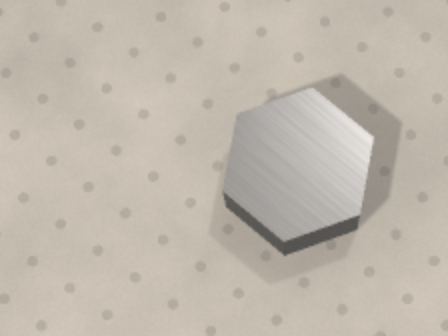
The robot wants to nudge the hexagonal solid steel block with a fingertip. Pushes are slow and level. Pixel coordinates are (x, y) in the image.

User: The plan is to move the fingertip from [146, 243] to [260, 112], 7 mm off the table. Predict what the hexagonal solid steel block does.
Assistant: It slides, and turns clockwise by about 25° (seen from above).
